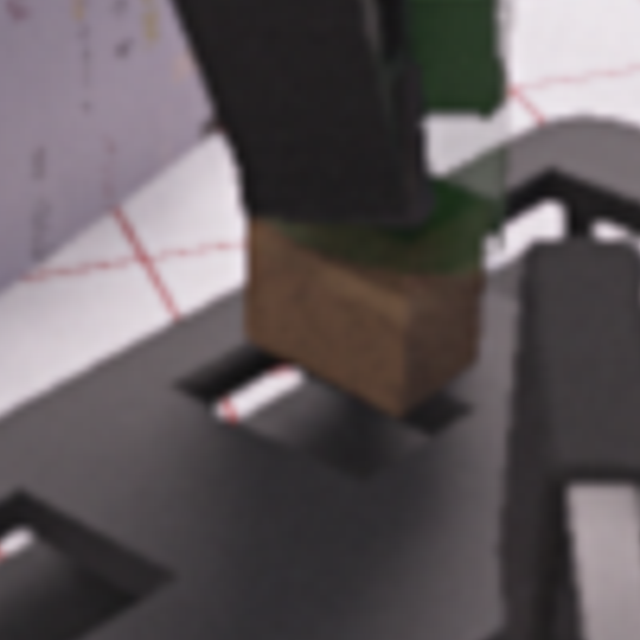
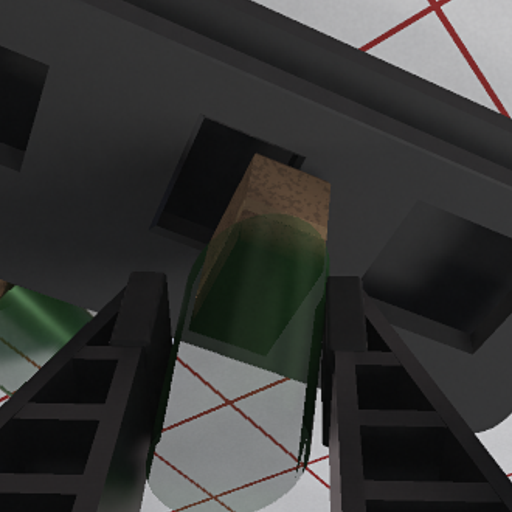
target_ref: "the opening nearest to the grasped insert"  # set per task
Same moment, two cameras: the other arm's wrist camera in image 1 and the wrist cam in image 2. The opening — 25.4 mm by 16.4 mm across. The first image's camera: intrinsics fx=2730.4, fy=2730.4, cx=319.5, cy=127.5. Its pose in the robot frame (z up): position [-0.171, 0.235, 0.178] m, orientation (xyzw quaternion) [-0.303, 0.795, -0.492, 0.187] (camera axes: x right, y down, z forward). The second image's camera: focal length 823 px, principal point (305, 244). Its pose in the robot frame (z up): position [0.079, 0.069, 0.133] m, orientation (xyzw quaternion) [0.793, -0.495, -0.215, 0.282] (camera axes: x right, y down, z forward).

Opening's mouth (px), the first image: (321, 397)
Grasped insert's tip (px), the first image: (359, 353)
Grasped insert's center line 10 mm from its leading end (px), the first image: (363, 273)
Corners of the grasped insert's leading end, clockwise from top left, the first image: (247, 339), (324, 295), (473, 367), (397, 415)
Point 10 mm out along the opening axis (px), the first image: (321, 315)
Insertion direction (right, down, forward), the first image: [0.00, 0.89, 0.45]
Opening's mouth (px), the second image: (223, 195)
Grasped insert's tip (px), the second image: (267, 211)
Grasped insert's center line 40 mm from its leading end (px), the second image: (235, 406)
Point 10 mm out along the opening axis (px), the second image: (215, 234)
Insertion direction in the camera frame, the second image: [0.06, -0.66, 0.75]
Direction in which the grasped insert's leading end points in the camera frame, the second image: [0.08, -0.69, 0.72]
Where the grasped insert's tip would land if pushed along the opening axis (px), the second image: (268, 206)
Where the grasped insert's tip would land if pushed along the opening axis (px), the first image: (359, 363)

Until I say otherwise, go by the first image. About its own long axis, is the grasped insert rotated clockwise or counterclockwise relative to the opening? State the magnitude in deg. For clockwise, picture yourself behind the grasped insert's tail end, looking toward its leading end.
Counterclockwise, 1°

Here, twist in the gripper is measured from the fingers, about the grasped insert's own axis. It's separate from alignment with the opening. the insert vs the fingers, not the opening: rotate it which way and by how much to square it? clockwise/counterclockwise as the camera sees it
counterclockwise, 23°

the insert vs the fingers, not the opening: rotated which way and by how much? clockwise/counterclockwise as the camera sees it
clockwise, 23°

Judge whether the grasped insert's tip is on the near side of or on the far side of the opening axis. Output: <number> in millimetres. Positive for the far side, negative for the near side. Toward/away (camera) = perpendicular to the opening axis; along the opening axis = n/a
6.8

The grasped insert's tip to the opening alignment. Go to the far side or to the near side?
Near side
